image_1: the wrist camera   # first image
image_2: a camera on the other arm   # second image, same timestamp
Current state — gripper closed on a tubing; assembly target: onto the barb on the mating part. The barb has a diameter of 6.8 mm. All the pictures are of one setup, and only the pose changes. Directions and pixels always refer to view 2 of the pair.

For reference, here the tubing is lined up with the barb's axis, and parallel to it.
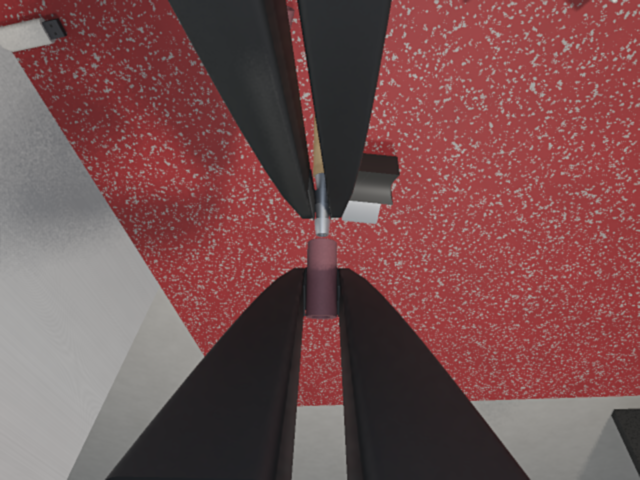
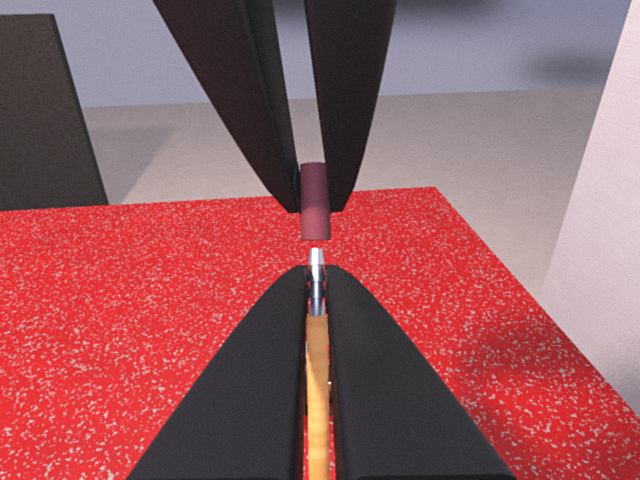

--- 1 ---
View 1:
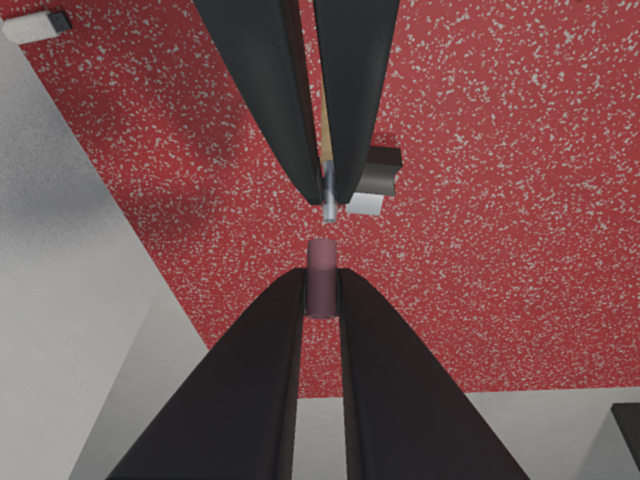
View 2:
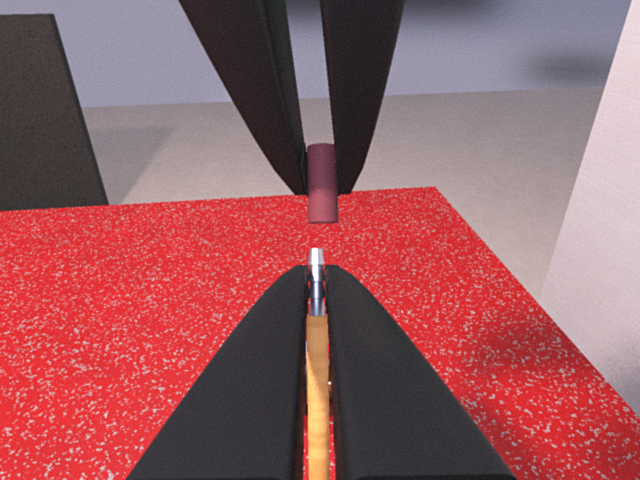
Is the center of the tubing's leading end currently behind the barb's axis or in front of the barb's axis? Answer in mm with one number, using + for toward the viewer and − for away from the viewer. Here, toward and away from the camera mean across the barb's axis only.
2
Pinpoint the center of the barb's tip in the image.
[316, 248]
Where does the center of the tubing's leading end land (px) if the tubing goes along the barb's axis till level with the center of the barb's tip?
[323, 248]
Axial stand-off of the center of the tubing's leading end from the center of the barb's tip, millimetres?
10 mm

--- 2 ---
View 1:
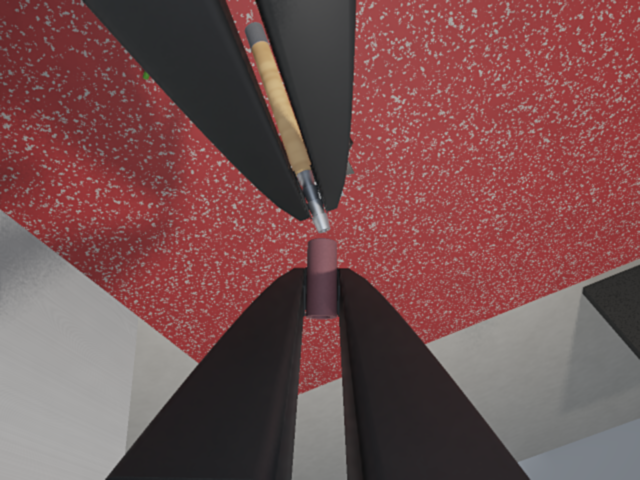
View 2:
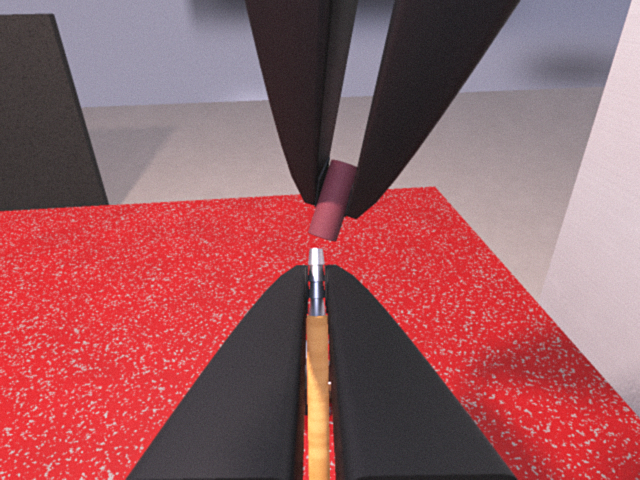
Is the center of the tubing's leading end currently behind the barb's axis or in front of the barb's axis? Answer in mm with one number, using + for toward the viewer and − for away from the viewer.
0
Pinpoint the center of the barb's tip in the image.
[316, 248]
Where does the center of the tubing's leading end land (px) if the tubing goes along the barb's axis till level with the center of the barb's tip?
[322, 248]
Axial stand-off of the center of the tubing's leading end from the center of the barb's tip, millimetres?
5 mm
